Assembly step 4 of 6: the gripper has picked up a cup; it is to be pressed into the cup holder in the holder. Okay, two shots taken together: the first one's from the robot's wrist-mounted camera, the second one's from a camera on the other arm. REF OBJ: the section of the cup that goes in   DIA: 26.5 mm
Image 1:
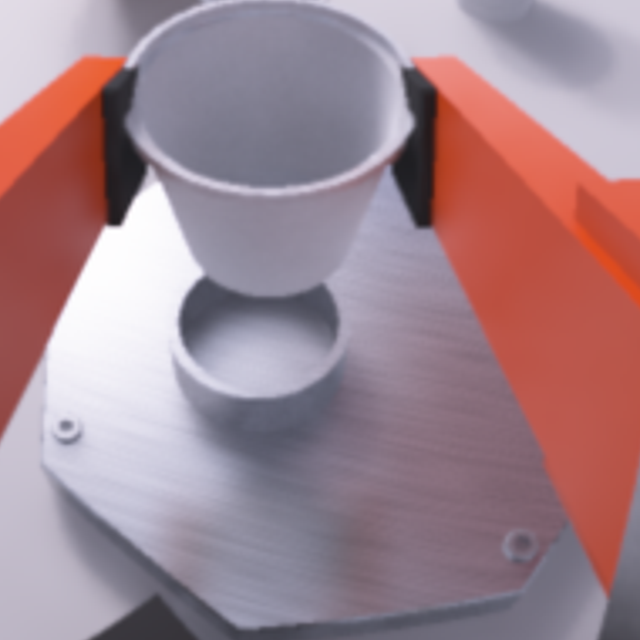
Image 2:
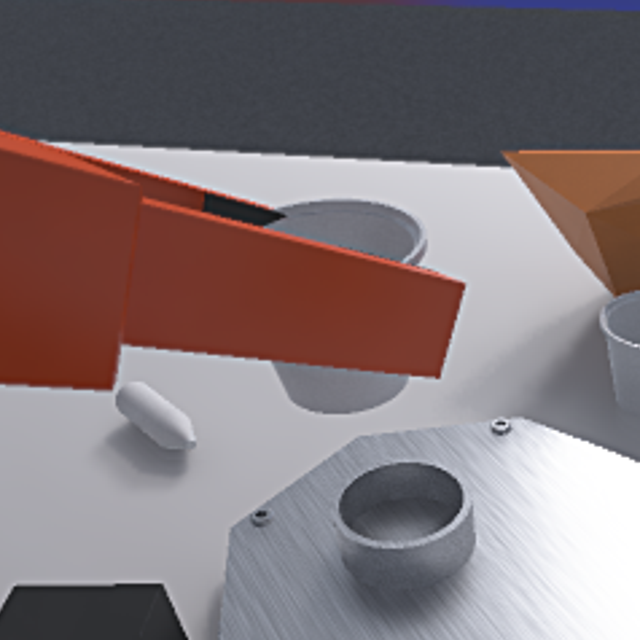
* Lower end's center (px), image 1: (269, 228)
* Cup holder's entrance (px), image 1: (258, 319)
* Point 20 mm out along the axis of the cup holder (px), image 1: (257, 258)
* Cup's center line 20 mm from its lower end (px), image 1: (269, 137)
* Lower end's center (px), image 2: (347, 379)
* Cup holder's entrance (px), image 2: (401, 500)
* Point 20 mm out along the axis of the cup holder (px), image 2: (391, 436)
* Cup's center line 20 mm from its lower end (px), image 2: (330, 291)
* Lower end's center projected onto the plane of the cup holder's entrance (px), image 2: (375, 525)
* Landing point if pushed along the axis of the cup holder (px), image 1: (269, 365)
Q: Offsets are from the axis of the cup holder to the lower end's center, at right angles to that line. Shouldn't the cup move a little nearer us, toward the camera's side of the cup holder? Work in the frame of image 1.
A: No
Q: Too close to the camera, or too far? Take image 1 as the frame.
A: Too close.
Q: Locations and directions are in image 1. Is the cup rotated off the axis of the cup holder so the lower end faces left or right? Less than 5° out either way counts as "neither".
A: neither
